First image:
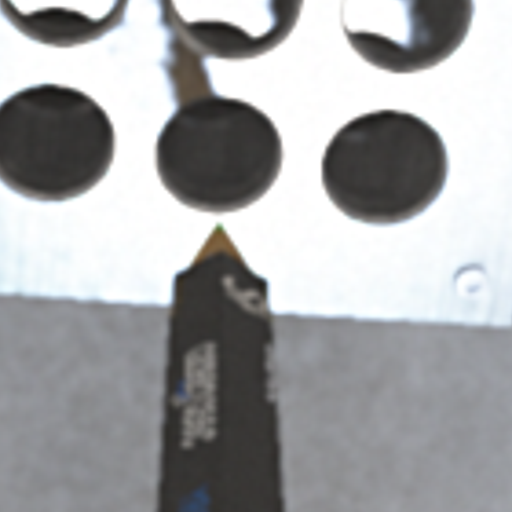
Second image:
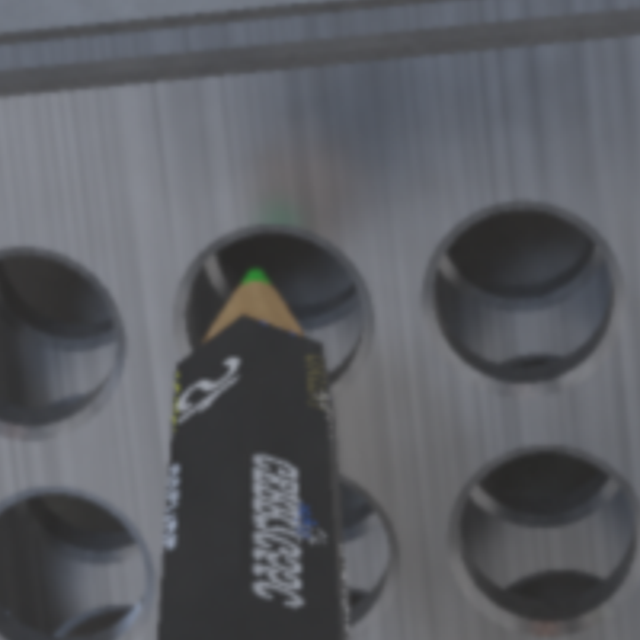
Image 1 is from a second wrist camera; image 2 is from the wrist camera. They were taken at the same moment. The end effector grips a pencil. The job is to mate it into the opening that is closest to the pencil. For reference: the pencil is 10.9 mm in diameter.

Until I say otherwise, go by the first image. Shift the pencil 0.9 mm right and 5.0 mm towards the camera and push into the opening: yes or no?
No. Swing the pencil's back end 2° right and 7° away from the camera, pivoting on its leading end. Then make that move, and push it straight in.
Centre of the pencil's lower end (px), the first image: (218, 224)
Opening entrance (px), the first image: (218, 156)
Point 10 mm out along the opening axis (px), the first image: (223, 196)
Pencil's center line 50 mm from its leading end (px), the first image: (218, 442)
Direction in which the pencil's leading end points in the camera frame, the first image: [0.00, -0.26, 0.97]
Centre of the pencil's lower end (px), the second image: (255, 277)
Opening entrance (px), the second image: (272, 322)
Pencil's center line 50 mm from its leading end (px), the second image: (255, 603)
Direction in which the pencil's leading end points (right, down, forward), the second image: [0.00, -0.26, 0.97]
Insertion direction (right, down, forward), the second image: [0.08, -0.16, 0.98]
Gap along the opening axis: 6.3 mm
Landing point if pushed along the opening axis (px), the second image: (262, 254)
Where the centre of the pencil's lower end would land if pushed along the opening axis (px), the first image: (215, 198)
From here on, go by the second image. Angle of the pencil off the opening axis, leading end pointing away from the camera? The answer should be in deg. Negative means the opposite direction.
-4
